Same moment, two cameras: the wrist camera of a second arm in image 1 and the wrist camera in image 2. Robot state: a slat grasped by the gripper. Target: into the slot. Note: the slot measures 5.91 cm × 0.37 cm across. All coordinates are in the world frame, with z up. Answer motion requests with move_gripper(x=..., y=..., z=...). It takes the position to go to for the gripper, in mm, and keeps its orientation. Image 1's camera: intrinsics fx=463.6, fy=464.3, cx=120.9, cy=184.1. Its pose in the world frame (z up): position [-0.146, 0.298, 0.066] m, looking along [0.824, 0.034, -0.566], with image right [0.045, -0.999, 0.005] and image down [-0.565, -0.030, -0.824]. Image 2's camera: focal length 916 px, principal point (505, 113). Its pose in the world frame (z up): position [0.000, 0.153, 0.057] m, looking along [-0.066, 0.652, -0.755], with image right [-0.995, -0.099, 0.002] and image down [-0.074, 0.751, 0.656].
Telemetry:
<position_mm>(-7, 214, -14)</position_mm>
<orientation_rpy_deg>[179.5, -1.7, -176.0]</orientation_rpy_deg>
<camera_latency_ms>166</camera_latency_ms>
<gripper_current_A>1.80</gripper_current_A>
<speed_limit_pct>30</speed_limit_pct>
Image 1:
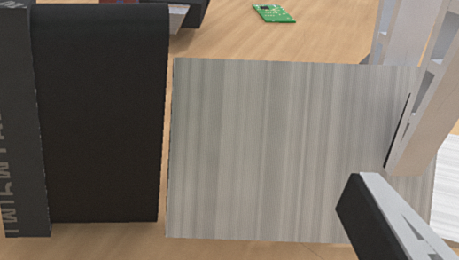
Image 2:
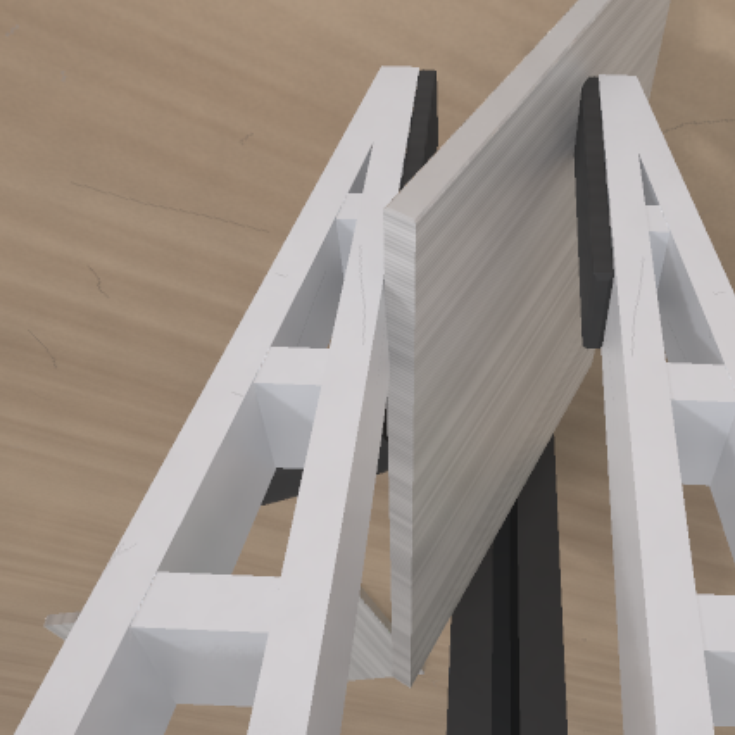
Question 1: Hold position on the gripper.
move_gripper(x=-7, y=214, z=-14)
